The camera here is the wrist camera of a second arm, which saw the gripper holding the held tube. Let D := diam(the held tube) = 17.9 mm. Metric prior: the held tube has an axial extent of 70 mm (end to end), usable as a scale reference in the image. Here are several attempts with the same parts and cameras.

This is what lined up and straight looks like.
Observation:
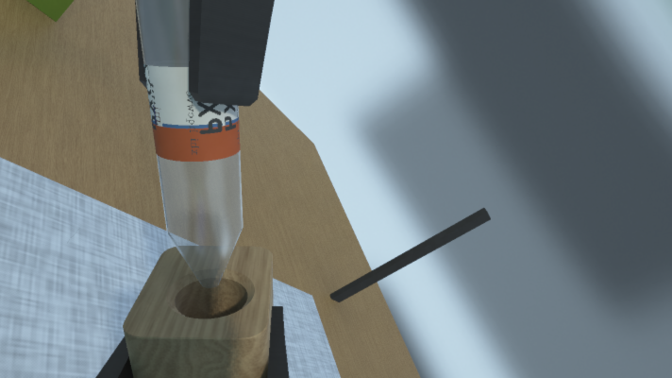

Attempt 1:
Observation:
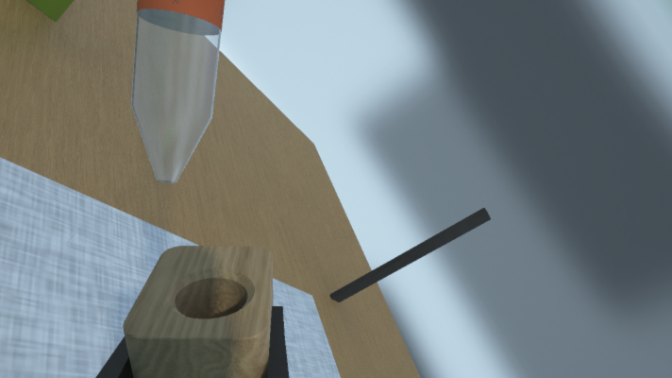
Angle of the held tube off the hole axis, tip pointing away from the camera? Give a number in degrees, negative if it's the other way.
-12

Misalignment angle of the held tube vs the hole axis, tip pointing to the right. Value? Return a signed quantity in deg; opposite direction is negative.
-11

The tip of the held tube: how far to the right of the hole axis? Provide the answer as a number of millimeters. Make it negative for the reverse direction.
-7.8

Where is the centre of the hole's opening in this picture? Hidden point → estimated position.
(211, 291)

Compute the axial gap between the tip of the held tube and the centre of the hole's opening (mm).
28.3 mm

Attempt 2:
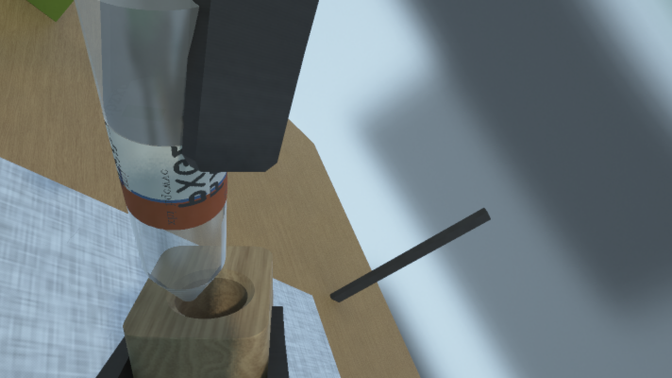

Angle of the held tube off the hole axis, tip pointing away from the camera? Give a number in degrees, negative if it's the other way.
24

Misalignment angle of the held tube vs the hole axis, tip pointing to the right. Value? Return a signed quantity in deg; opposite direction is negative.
-1

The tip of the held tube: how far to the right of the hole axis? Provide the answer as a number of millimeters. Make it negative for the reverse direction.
-5.6

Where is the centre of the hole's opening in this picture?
(211, 291)

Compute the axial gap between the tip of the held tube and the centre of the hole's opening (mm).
2.8 mm

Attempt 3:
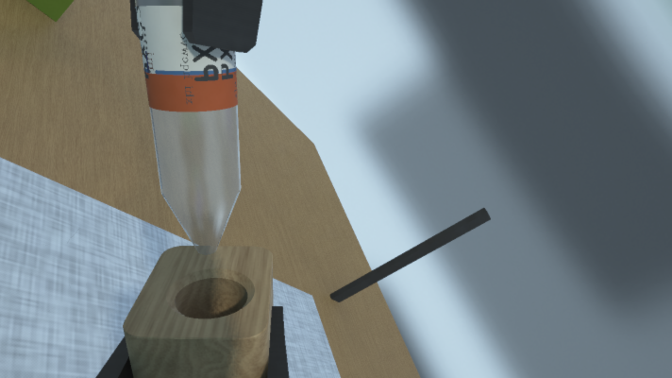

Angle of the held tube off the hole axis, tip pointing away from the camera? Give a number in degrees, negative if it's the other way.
0

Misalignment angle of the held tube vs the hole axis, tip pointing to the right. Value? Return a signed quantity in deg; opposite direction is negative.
0

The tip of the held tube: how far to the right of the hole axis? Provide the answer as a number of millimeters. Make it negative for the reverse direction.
-0.1

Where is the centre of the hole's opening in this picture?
(211, 291)

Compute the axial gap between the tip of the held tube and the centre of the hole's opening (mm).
12.1 mm

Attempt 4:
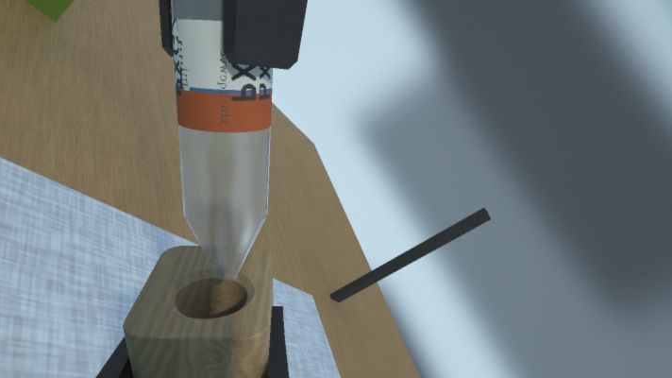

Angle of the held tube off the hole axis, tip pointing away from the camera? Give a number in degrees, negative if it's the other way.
-1

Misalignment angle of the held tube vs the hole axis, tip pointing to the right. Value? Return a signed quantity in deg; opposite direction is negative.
-3

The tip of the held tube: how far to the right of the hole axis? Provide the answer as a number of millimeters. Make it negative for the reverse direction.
4.1

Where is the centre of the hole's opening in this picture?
(211, 291)

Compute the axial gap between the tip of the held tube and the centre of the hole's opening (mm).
9.6 mm

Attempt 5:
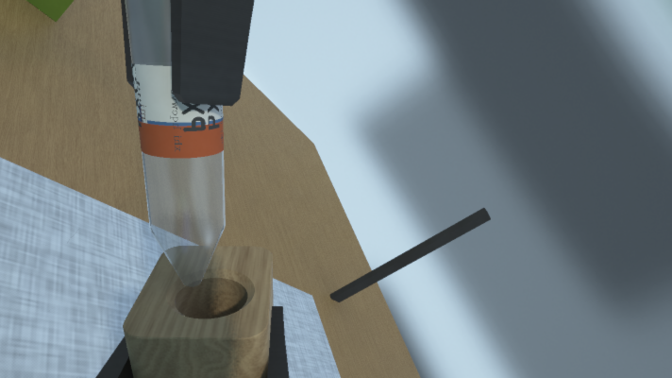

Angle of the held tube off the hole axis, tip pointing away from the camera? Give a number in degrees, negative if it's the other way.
-2

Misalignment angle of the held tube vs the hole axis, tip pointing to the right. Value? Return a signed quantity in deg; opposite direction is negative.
-2

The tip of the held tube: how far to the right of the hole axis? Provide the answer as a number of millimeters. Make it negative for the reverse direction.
-4.6

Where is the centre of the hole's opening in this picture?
(211, 291)

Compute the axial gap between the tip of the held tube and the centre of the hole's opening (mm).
2.0 mm

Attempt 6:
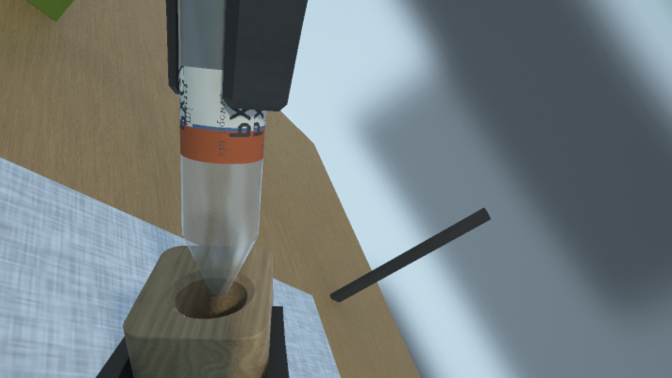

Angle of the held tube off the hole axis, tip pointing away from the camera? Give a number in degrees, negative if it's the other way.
-3

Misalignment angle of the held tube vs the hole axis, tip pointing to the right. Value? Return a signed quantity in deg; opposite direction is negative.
-5

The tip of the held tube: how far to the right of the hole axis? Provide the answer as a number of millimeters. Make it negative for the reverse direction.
2.1

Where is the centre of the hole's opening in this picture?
(211, 291)

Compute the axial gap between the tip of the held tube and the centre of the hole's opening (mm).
1.6 mm

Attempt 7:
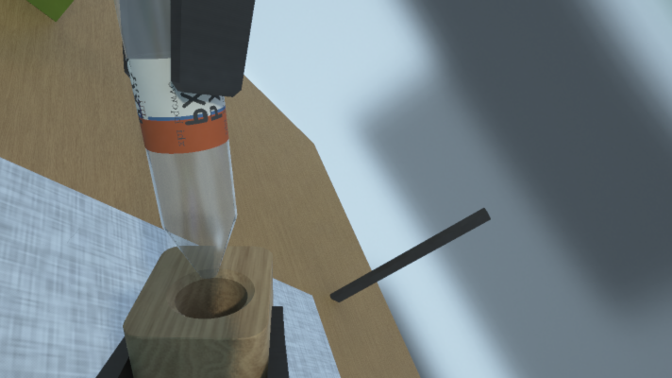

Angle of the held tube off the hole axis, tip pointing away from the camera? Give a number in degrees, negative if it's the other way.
1

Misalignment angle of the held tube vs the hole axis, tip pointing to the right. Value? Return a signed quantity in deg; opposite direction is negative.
3

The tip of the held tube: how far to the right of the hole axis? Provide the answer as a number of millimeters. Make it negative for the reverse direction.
-0.2

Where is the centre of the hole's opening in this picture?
(211, 291)

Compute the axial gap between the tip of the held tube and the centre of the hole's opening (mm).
4.2 mm
